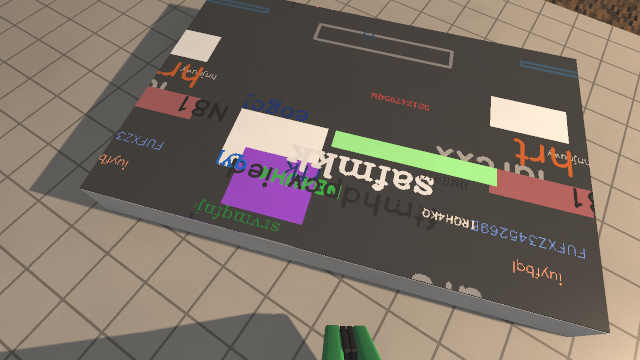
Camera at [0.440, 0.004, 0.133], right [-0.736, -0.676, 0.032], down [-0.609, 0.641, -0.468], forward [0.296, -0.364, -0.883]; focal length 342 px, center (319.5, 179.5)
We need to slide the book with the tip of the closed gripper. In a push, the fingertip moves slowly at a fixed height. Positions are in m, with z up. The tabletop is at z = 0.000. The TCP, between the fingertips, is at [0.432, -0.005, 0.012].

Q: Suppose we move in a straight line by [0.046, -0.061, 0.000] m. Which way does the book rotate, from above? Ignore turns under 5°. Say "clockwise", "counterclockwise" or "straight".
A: straight

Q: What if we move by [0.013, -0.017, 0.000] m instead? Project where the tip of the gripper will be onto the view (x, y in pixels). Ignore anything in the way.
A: [348, 286]
